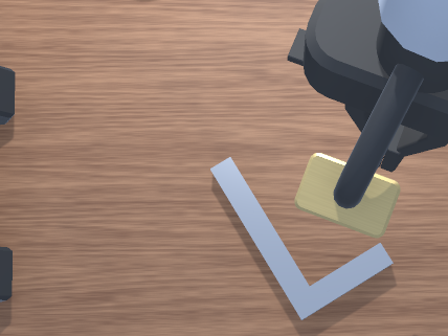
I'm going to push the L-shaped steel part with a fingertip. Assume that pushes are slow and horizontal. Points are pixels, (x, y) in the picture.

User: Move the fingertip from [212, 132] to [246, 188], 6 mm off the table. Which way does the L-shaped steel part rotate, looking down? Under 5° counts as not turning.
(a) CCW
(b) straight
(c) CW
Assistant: b
